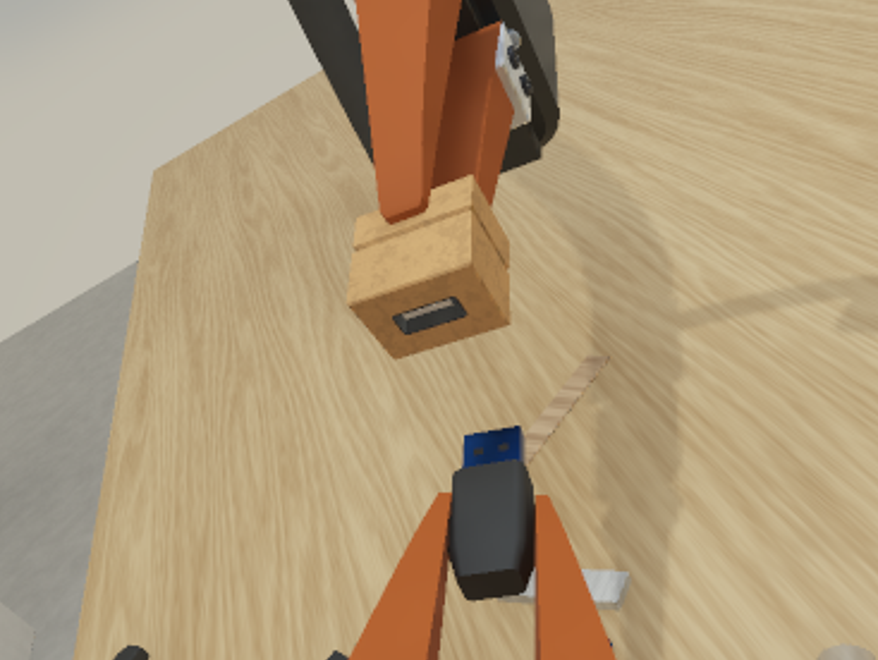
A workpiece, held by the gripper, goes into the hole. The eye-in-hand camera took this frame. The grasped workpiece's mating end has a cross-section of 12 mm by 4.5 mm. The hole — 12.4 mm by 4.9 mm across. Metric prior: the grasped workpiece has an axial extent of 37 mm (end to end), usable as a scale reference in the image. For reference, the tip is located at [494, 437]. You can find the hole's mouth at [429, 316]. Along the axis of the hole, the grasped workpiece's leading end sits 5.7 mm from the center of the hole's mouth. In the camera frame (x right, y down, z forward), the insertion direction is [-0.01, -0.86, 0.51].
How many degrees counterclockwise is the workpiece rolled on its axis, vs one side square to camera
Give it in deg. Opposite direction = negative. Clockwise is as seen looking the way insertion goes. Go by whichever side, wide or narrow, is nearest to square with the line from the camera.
16

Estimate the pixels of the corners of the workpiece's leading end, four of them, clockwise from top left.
[463, 434], [520, 424], [525, 439], [469, 449]

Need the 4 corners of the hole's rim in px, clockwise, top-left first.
[392, 317], [454, 297], [466, 314], [406, 334]

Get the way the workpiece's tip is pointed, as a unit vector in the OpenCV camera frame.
[0.01, -0.76, 0.66]

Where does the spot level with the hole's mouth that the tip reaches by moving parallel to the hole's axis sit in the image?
[494, 414]

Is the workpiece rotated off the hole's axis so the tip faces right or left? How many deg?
Right, 1°

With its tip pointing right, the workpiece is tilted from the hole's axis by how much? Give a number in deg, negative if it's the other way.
1

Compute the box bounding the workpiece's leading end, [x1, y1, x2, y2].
[463, 424, 525, 449]

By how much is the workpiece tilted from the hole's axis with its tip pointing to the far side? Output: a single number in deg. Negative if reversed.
10

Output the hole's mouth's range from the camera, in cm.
15.6 cm

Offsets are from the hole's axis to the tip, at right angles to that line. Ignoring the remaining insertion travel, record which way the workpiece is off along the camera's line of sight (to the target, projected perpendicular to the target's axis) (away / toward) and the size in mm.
Away, 29.2 mm

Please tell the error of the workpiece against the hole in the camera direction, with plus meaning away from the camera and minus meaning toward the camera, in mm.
+29.2 mm

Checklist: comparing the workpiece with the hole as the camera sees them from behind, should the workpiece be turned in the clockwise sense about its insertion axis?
No

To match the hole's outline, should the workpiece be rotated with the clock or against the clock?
against

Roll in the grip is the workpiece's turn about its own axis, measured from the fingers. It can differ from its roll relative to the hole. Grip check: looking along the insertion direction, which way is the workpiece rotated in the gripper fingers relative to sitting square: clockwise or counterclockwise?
Counterclockwise

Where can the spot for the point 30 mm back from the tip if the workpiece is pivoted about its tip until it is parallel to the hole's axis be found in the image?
[494, 567]
